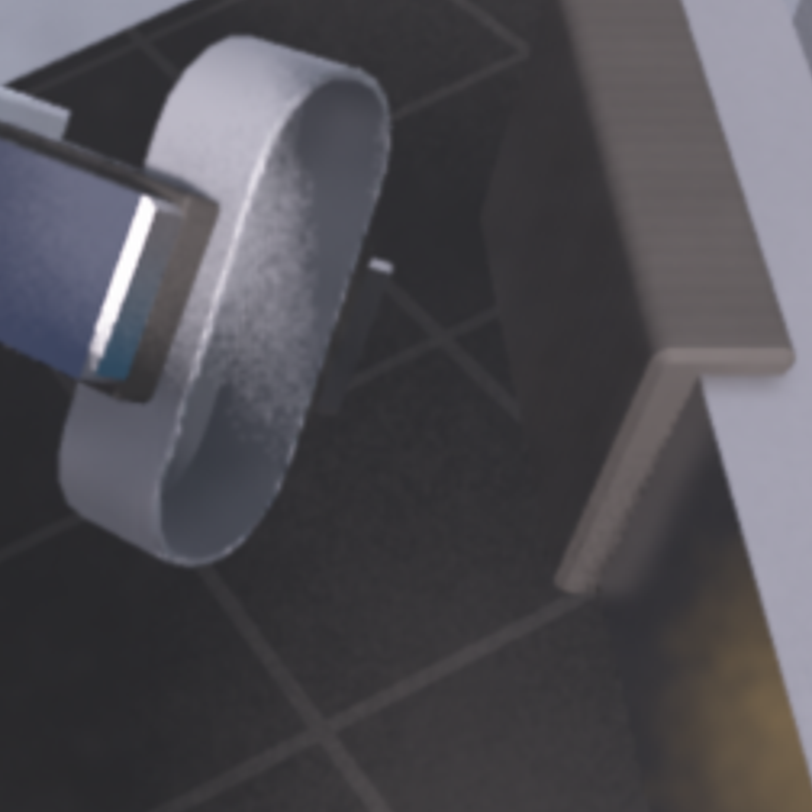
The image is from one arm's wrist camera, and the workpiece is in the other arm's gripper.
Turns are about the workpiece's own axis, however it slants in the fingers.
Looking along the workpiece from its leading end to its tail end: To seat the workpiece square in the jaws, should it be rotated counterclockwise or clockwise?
clockwise

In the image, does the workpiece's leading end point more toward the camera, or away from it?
toward
